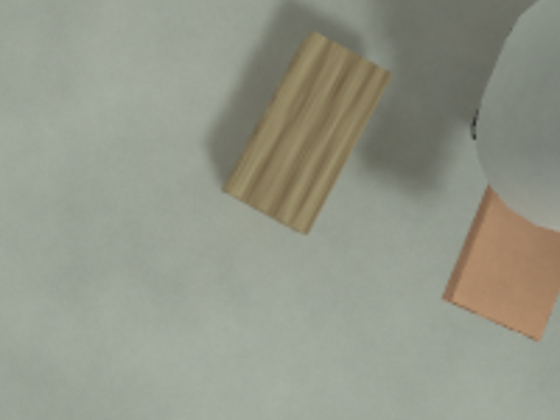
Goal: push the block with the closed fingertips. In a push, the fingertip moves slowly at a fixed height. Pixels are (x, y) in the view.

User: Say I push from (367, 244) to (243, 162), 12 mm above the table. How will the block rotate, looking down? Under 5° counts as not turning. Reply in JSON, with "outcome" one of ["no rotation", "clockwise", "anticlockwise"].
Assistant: {"outcome": "clockwise"}

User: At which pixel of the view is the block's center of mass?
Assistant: (303, 134)
